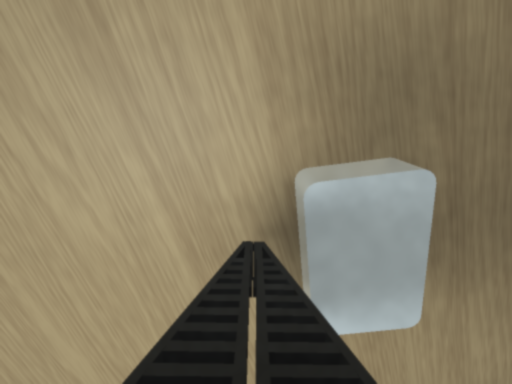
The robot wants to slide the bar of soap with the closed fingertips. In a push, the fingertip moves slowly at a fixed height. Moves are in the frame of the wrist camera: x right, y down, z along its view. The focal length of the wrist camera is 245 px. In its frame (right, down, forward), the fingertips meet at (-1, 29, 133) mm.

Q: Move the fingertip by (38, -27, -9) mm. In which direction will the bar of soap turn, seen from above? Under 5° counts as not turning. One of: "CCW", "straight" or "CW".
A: CW

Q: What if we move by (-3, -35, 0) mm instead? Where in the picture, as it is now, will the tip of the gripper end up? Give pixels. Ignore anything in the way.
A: (248, 182)

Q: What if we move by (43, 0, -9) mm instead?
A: (339, 249)

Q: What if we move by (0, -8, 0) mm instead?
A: (253, 230)

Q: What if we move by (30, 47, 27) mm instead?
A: (299, 308)

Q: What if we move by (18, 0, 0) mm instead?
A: (286, 245)

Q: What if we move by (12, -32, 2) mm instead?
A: (274, 187)
